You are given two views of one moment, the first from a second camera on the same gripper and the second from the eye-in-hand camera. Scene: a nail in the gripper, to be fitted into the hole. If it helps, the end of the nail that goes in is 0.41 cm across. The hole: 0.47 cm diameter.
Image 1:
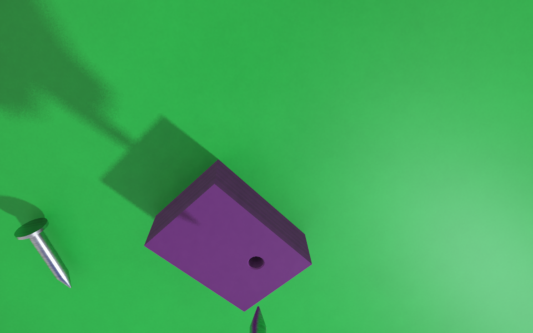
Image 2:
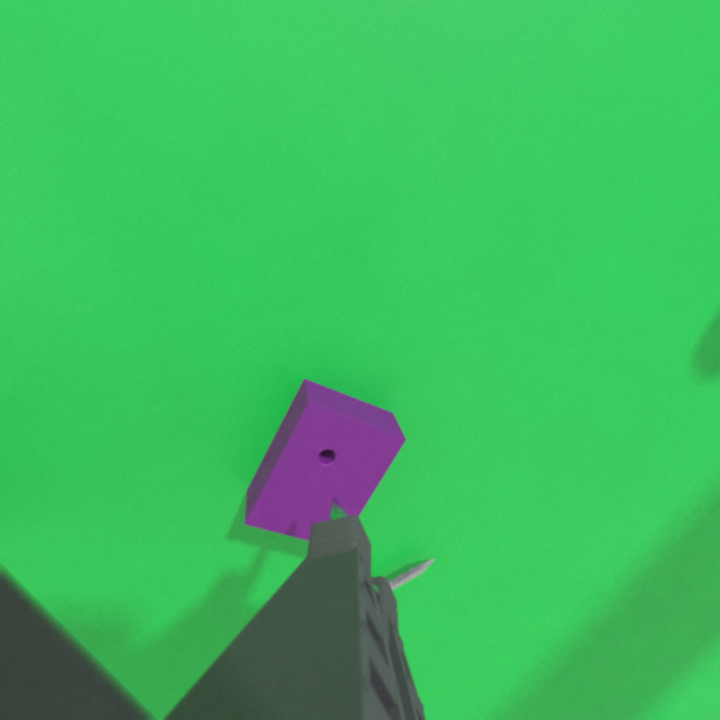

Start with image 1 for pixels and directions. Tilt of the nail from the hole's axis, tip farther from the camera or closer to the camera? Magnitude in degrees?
0 deg
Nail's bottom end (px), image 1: (258, 306)
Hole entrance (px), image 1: (255, 263)
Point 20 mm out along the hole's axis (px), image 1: (258, 320)
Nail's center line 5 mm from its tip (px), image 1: (258, 323)
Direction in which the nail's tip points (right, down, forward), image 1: [-0.02, -0.47, 0.88]
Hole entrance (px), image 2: (327, 457)
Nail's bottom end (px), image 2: (334, 498)
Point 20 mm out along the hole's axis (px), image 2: (337, 510)
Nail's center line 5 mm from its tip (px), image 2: (337, 514)
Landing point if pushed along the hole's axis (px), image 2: (326, 457)
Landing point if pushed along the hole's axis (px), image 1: (256, 262)
